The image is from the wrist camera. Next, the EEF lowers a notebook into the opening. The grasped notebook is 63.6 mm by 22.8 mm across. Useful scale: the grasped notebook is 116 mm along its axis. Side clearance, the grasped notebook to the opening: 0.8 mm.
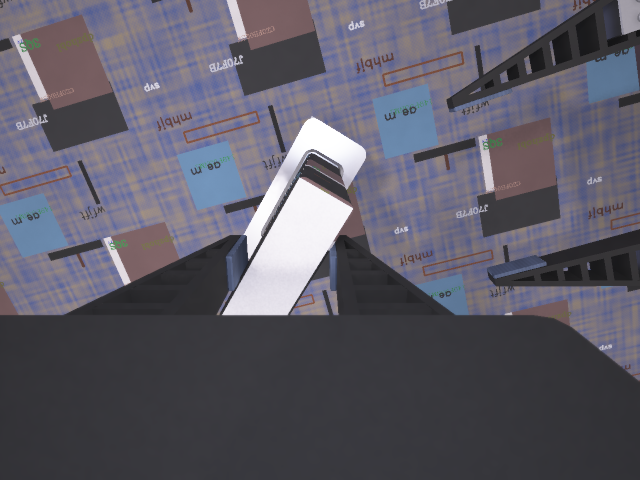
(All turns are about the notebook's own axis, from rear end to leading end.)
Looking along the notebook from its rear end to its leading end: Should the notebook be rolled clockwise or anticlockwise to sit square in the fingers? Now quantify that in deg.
Anticlockwise, 30 deg

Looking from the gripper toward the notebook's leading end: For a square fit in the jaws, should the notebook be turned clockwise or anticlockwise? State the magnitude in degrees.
Anticlockwise, 30 deg
